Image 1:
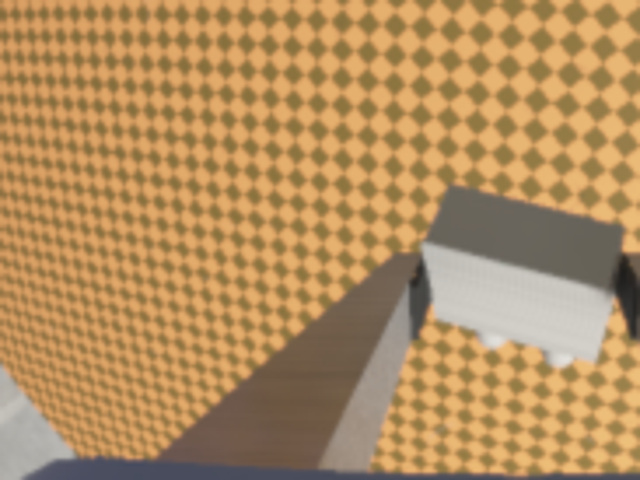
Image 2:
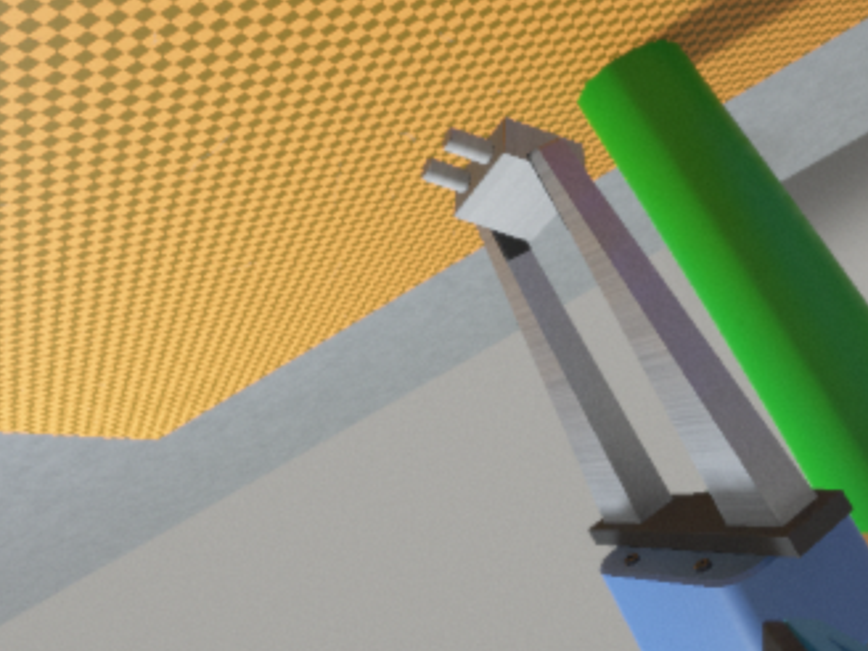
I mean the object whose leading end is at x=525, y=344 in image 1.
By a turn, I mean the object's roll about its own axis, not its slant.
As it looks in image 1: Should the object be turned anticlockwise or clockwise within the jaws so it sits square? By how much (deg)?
Anticlockwise, 17.6°

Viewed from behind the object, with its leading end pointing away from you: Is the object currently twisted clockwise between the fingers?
Yes
